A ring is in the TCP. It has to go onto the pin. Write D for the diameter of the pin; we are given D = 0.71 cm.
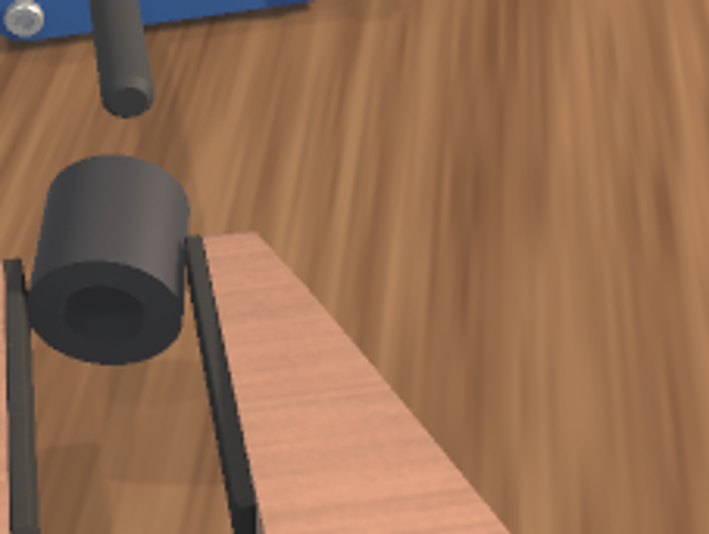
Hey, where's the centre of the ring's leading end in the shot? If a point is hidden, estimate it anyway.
(118, 206)
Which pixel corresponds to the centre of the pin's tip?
(128, 102)
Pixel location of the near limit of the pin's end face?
(127, 87)
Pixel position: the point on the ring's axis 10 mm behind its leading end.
(110, 269)
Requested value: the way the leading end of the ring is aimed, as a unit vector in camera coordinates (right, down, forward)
[0.09, -0.63, 0.77]
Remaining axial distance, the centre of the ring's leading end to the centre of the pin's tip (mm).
19.1 mm
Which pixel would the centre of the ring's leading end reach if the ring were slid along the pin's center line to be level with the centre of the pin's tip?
(105, 104)
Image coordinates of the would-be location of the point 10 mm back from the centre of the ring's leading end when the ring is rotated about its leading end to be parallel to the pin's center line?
(126, 268)
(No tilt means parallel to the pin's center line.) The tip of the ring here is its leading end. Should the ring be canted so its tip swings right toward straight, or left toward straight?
Left
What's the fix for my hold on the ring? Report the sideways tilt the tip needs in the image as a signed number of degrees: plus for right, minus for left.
-10°
